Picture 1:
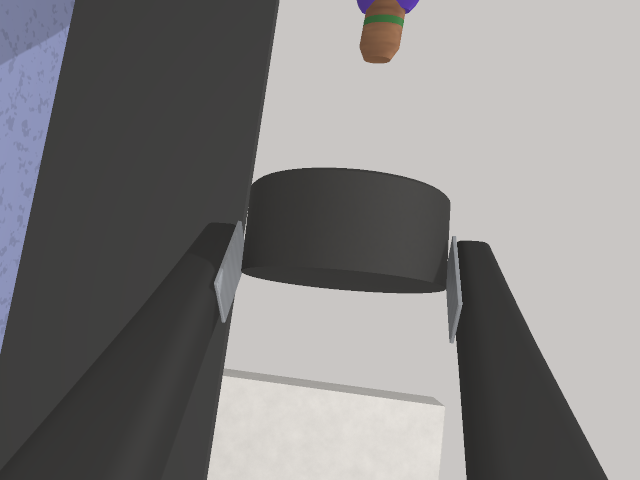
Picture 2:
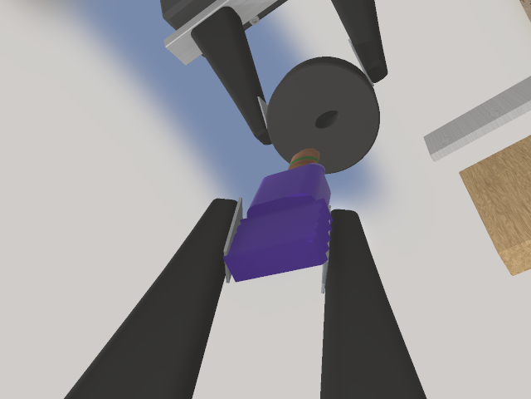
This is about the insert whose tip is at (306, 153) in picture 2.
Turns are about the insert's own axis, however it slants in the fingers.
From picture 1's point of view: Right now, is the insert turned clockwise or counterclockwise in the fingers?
clockwise

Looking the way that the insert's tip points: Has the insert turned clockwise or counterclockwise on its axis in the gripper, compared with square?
counterclockwise
